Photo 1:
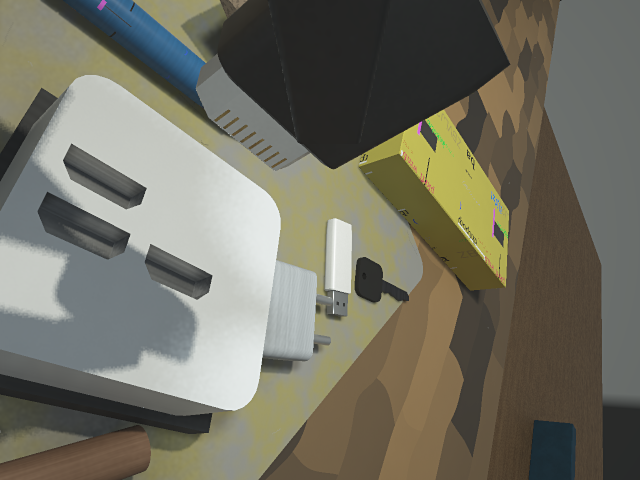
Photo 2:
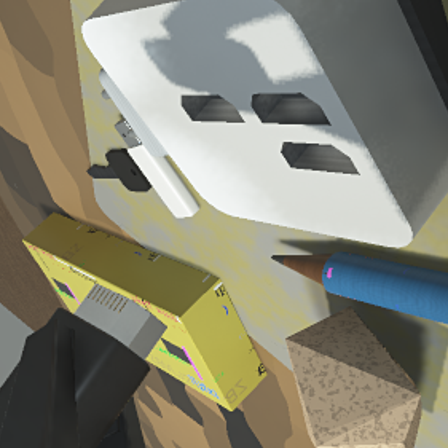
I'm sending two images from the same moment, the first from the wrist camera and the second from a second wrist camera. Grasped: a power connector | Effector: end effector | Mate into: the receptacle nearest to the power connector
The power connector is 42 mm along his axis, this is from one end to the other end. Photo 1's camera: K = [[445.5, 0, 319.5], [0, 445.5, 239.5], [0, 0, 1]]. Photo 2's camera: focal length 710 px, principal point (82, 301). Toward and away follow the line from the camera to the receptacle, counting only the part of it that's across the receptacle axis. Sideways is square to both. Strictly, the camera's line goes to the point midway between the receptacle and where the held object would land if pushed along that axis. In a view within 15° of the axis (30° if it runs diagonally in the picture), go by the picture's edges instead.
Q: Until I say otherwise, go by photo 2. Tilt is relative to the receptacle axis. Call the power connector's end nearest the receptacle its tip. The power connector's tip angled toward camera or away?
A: toward
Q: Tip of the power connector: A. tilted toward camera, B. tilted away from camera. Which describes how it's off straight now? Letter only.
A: A
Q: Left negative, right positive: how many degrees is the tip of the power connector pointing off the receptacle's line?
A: -4°
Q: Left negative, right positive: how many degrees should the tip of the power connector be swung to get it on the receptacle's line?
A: 4°
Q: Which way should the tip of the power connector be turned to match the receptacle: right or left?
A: Right
